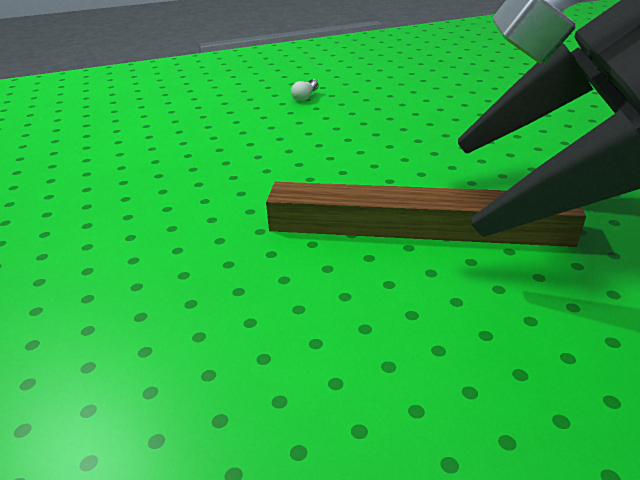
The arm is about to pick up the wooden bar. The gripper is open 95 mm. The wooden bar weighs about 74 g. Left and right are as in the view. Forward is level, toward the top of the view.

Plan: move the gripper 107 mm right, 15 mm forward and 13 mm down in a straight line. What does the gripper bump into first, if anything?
Nothing
